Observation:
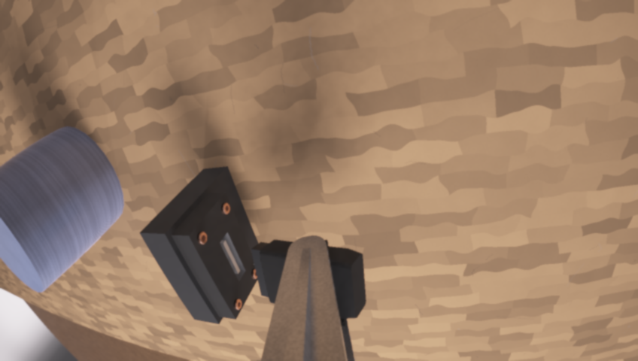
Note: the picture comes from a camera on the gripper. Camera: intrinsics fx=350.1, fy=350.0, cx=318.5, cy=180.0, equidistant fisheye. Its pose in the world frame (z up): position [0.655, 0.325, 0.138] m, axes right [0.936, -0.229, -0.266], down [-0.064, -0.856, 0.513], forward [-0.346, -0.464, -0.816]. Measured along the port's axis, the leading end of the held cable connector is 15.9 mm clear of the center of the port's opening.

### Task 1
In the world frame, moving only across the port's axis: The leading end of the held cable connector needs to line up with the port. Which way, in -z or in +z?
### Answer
-z
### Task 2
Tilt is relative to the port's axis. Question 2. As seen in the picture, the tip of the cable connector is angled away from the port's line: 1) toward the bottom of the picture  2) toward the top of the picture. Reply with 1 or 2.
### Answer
2
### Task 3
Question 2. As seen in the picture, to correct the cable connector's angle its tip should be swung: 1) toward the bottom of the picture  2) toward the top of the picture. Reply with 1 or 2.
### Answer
1
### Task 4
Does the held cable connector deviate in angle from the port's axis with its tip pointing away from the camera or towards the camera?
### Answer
Away
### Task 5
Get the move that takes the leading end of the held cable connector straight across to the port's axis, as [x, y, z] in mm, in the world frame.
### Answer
[0.0, 2.8, -3.9]
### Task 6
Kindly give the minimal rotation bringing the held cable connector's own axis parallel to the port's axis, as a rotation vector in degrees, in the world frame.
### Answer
[0, 9, 0]
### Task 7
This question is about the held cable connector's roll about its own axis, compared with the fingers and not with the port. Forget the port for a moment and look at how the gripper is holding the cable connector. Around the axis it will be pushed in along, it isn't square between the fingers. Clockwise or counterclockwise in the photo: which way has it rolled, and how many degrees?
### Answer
clockwise, 15 degrees
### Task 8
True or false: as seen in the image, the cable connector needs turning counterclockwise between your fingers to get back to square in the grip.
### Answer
True
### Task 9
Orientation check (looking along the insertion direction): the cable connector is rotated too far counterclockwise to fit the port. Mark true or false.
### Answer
False
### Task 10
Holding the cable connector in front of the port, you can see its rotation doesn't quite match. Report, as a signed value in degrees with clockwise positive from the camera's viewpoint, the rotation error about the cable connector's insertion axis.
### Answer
+15 degrees
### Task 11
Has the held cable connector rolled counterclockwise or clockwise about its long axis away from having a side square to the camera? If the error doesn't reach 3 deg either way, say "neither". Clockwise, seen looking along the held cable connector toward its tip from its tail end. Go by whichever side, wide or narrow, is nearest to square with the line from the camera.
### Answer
Counterclockwise
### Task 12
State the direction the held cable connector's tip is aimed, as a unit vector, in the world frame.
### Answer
[-0.99, 0.00, -0.16]
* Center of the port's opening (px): (233, 257)
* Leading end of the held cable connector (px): (260, 269)
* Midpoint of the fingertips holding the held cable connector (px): (319, 272)
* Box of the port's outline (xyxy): [219, 232, 245, 281]
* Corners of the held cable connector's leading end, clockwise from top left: (250, 248), (260, 241), (269, 287), (260, 295)
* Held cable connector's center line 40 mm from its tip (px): (340, 283)
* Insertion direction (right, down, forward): [-0.94, 0.06, 0.35]
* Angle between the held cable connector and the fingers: 65 deg
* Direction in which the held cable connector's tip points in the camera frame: [-0.88, -0.02, 0.47]
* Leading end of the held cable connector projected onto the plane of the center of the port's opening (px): (231, 267)
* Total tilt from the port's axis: 9 deg
